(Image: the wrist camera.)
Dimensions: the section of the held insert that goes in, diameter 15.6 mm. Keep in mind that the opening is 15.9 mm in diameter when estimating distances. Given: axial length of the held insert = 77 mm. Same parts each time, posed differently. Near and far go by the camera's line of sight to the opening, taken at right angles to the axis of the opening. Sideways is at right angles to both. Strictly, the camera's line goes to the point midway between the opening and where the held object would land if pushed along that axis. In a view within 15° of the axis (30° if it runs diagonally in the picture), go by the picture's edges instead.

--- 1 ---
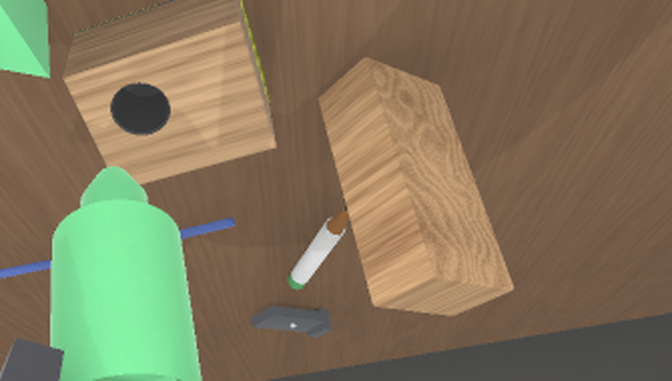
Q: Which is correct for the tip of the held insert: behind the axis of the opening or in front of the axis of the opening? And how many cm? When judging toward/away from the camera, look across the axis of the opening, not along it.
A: in front, 0.13 cm

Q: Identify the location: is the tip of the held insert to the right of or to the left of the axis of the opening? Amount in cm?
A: left, 0.52 cm

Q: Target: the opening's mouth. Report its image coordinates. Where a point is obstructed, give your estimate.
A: (140, 109)

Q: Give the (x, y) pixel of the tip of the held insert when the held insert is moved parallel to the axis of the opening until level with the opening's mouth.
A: (122, 103)

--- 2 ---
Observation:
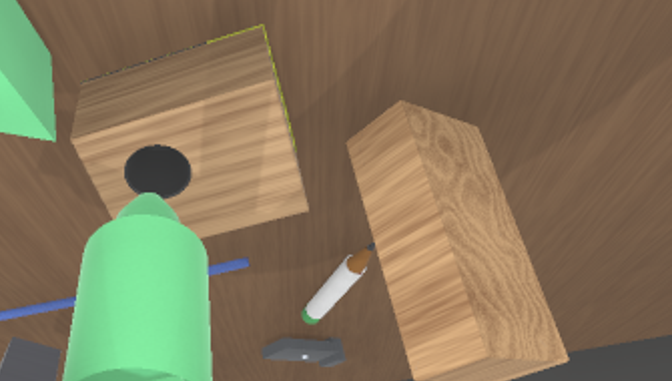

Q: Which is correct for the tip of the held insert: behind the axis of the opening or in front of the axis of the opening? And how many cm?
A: behind, 0.60 cm

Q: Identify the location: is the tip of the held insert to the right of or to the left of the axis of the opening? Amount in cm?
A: left, 0.19 cm

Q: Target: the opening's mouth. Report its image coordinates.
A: (157, 173)

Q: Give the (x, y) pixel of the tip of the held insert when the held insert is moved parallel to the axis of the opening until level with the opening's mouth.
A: (149, 191)

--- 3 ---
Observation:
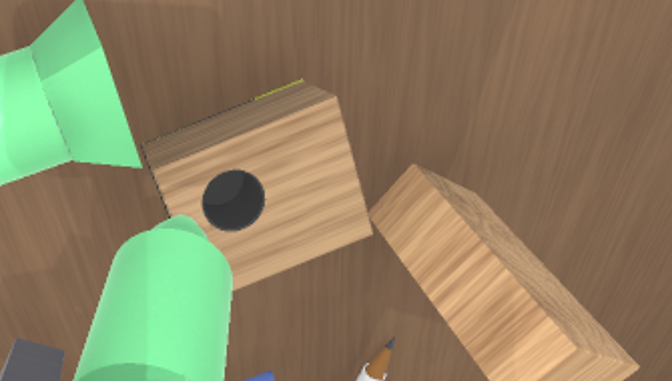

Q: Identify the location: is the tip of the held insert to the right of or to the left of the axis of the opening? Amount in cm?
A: left, 1.48 cm

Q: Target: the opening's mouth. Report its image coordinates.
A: (233, 201)

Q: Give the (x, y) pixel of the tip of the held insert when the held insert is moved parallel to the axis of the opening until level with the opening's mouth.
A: (180, 222)

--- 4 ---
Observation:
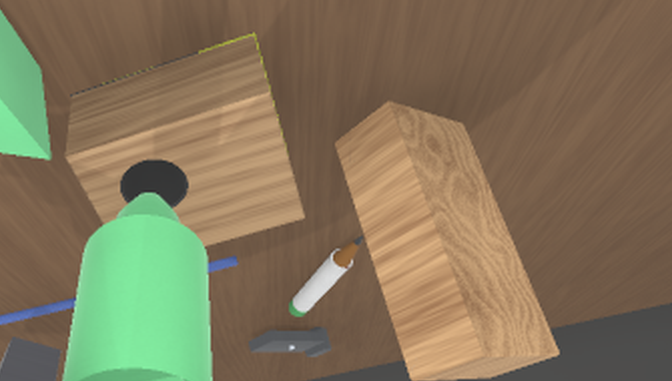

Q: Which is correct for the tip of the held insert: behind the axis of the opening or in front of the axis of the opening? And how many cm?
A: behind, 0.40 cm

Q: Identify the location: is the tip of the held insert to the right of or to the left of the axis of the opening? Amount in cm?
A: left, 0.15 cm

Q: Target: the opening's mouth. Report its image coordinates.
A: (154, 186)

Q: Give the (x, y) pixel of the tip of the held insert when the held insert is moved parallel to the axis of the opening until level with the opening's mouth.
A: (148, 199)
